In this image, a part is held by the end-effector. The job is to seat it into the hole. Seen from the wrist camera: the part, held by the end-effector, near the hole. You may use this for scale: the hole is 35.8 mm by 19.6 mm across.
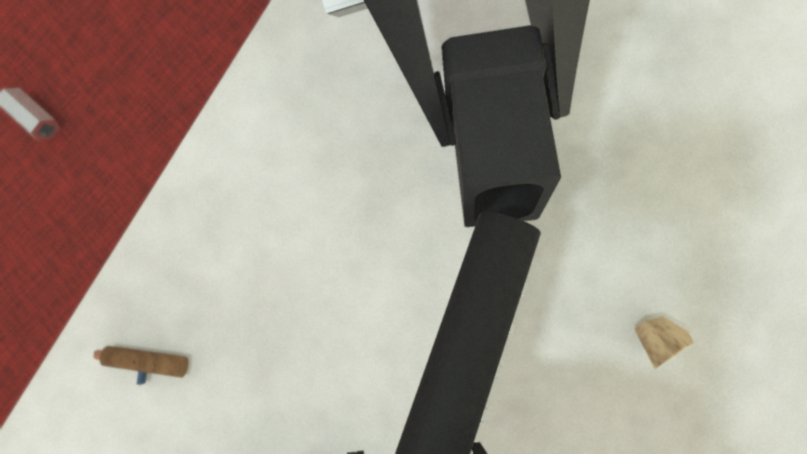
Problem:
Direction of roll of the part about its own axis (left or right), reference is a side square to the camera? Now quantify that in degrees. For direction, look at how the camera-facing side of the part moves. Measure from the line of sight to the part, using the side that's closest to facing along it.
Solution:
2° right
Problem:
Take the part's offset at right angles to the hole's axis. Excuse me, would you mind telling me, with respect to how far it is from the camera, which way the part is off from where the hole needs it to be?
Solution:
Too far from the camera
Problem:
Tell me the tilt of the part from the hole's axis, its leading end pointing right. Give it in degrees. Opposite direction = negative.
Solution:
25
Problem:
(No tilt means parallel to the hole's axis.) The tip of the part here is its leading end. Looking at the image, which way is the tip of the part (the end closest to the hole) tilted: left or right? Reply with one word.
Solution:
right
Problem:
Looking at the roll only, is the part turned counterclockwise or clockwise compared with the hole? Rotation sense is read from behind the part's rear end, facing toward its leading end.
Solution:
Clockwise
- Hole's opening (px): (505, 205)
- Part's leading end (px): (505, 231)
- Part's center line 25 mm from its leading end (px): (480, 306)
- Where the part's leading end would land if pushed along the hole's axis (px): (502, 211)
